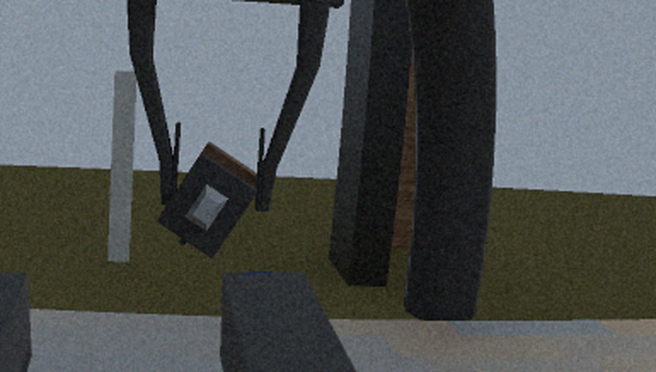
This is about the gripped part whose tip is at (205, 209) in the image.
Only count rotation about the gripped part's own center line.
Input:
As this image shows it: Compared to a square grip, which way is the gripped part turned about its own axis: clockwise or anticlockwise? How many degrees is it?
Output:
Clockwise, 30°

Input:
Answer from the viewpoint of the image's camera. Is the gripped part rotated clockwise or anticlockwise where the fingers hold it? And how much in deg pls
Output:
Clockwise, 30°
